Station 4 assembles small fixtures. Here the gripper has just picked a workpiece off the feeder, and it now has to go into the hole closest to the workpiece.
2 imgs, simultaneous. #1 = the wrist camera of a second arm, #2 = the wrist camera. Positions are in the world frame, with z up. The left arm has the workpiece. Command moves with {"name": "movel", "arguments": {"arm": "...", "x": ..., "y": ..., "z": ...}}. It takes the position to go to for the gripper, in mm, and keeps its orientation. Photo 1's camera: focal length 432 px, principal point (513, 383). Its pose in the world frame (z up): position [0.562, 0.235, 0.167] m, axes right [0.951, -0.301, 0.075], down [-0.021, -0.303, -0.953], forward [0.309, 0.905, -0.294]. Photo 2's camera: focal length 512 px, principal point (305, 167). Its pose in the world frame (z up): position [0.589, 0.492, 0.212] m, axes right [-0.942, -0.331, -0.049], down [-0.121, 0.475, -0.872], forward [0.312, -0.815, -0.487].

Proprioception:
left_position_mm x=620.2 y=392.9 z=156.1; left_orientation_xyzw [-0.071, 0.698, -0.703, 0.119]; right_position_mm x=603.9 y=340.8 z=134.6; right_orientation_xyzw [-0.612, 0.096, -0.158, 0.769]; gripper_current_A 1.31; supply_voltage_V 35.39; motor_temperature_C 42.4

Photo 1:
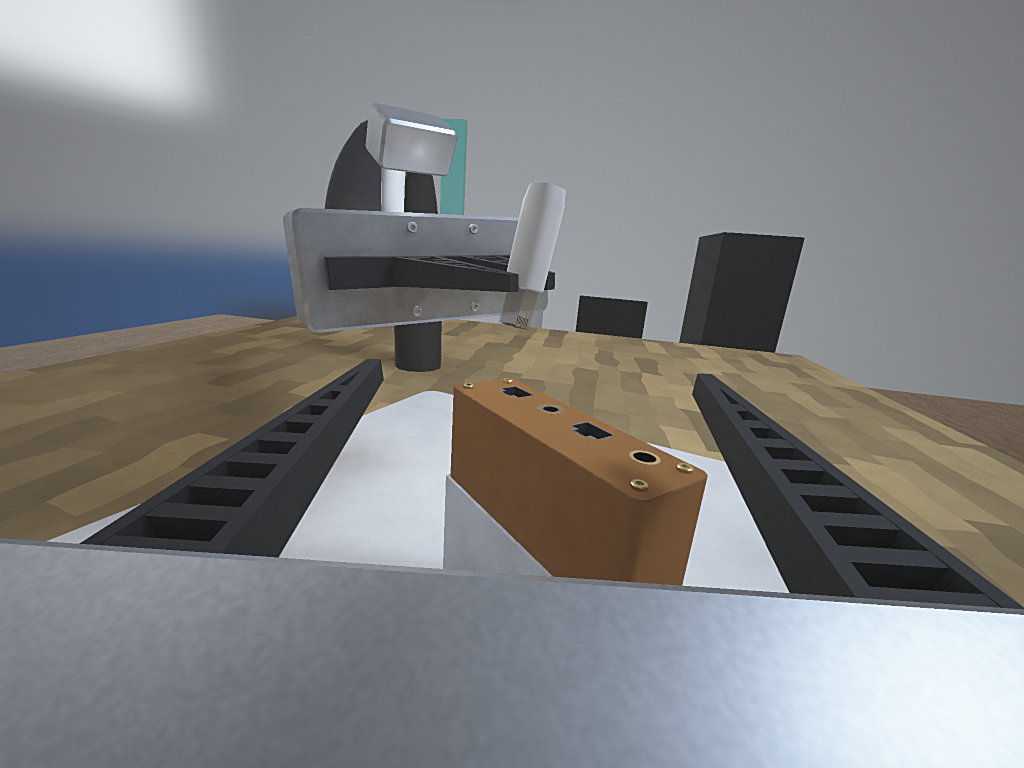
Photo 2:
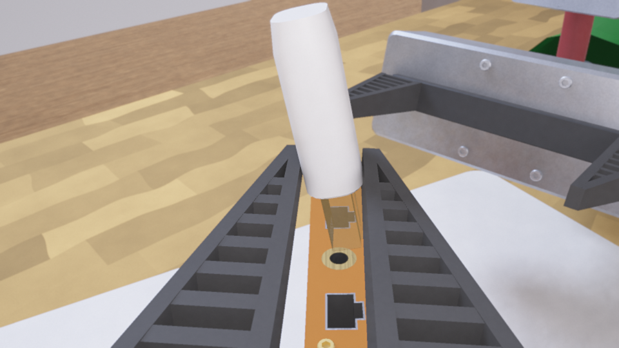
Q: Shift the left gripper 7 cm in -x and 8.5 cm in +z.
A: {"name": "movel", "arguments": {"arm": "left", "x": 550.2, "y": 392.9, "z": 241.1}}
